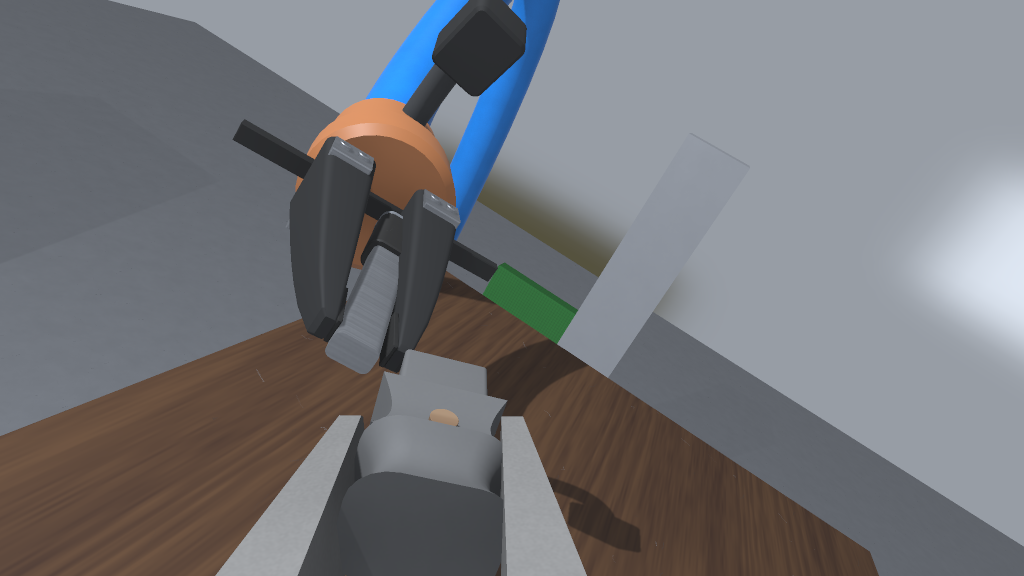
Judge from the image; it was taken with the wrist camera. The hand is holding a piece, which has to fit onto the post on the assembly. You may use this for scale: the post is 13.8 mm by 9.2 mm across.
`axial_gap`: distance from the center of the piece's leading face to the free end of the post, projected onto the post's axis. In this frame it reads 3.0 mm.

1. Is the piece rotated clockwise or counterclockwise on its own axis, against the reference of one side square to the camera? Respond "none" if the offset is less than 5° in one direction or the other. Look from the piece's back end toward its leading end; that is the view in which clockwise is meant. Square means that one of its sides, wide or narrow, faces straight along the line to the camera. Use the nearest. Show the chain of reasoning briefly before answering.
Across its leading end, its midline runs from (398, 375) to (478, 394)
Square to the camera, that would run from (397, 381) to (480, 388)
So it's rolled about 10° clockwise
=> Clockwise
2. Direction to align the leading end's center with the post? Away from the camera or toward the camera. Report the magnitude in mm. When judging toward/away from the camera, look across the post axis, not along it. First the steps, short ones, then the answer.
Leading end at (439, 385), post at (352, 353)
Gap along the axis ≈ 3.0 mm
Pushed straight on, it lands at (439, 379)
Its miss has a component of 7.5 px away from the camera
Scale that way ≈ 3.02 px/mm
Offset = 7.5 / 3.02 = 2.5 mm
=> 2.5 mm toward
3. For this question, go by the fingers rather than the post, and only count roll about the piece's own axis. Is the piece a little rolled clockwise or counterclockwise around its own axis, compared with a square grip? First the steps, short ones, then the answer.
Across its leading end, its midline runs from (398, 375) to (478, 394)
Square in the fingers, that would run from (397, 385) to (480, 385)
So it's rolled about 16° clockwise
=> Clockwise
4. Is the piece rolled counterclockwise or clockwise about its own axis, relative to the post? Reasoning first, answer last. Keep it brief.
Across its leading end, its midline runs from (398, 375) to (478, 394)
Matched to the post, that would run from (403, 365) to (473, 403)
So it's rolled about 18° counterclockwise
=> Counterclockwise
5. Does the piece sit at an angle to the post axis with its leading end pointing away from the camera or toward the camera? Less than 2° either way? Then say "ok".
ok
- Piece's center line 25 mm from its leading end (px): (432, 442)
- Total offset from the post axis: 25.6 mm
